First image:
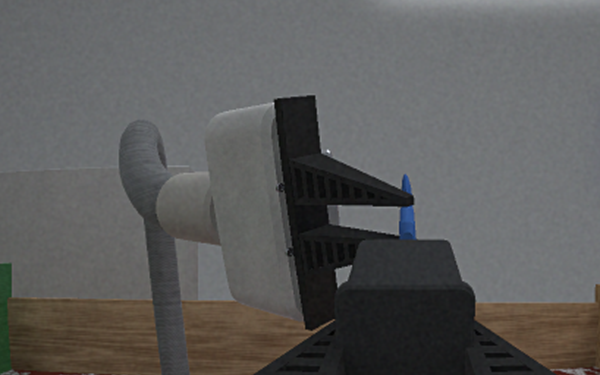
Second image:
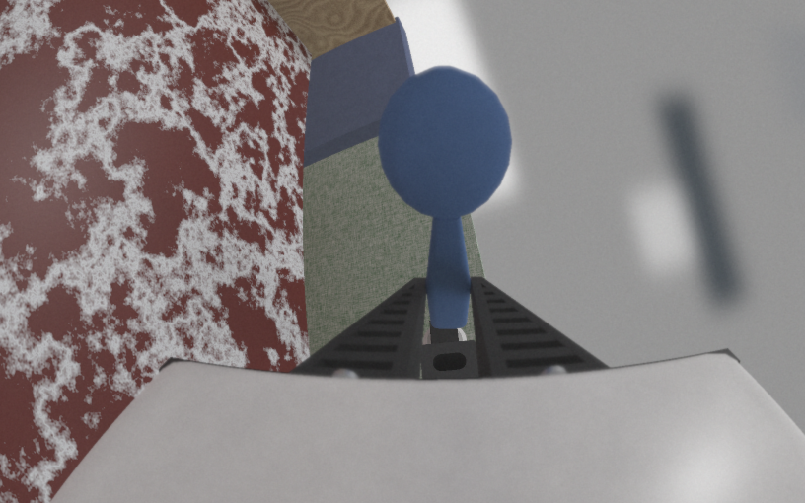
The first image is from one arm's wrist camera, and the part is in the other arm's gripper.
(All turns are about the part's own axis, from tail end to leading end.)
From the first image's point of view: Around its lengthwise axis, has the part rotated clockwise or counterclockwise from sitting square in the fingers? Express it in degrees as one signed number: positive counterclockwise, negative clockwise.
0.0
